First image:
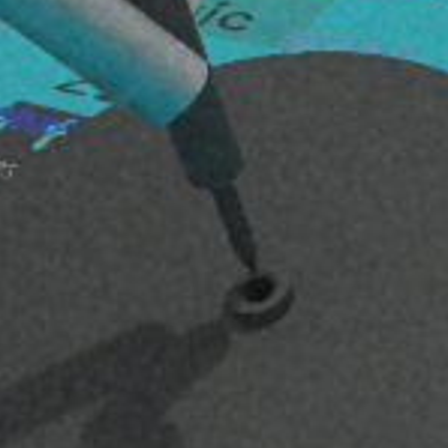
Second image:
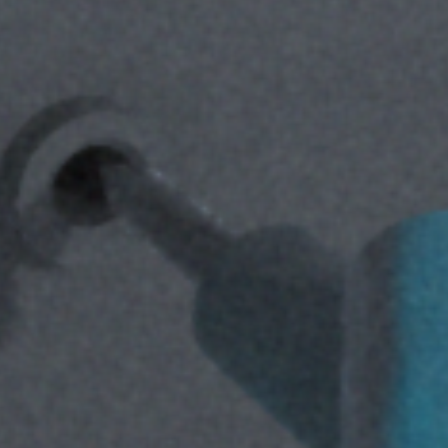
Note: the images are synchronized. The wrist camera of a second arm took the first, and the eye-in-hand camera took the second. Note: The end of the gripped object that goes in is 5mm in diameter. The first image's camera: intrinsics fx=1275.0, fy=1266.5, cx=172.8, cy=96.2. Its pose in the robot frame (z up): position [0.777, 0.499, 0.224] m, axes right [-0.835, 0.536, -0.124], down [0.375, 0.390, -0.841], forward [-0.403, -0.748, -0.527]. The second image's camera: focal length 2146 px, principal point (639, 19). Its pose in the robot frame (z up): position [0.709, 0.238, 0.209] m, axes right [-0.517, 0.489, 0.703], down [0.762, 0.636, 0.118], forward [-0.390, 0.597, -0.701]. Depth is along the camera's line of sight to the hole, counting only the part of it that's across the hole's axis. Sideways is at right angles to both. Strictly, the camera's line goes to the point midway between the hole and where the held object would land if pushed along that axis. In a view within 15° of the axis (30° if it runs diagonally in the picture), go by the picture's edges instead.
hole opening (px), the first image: (256, 286)
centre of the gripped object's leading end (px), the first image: (254, 272)
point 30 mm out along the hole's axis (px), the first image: (216, 181)
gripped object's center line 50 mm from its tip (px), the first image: (184, 87)
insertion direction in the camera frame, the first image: [0.29, 0.75, 0.60]
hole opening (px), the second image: (98, 190)
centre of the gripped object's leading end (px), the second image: (102, 167)
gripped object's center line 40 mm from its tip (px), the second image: (336, 356)
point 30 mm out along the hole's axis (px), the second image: (262, 327)
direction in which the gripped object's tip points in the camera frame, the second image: [-0.59, -0.27, 0.76]
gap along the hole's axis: 1.4 mm
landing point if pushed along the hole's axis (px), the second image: (95, 162)
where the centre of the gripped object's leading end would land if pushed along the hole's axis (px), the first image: (256, 277)
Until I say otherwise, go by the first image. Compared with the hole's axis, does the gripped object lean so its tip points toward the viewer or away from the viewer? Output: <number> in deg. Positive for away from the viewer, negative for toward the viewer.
0
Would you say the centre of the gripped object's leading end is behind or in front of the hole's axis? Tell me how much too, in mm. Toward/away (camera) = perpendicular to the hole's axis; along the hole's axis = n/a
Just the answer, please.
behind, 2.4 mm
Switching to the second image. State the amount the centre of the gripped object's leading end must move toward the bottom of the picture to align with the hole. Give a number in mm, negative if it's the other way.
1.6
